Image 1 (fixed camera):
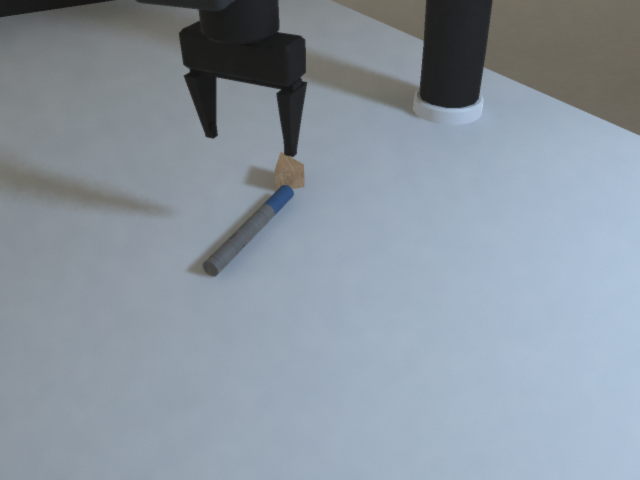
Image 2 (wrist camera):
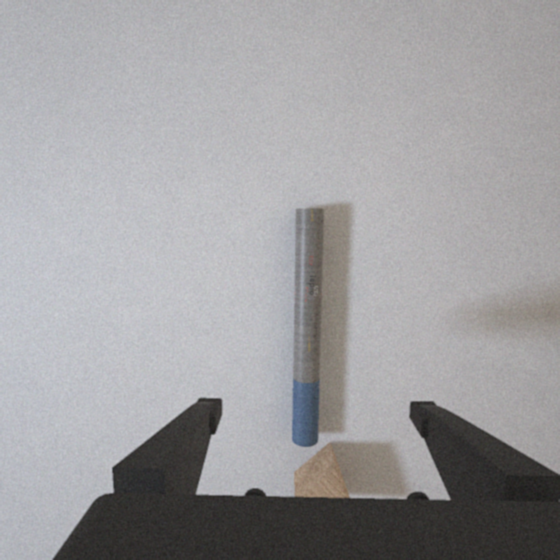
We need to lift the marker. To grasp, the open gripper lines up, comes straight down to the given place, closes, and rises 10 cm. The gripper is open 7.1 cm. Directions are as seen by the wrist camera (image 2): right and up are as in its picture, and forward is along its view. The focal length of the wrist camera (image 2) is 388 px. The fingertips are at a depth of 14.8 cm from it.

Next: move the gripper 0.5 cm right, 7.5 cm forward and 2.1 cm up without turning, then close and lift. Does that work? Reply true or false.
false

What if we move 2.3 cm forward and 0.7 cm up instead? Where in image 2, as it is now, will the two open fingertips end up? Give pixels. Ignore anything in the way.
(230, 375) and (391, 377)

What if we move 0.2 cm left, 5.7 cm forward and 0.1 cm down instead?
(234, 373) and (369, 375)

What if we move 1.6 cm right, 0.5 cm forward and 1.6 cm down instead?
(265, 443) and (446, 447)

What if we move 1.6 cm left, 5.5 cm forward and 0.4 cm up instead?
(206, 364) and (342, 365)
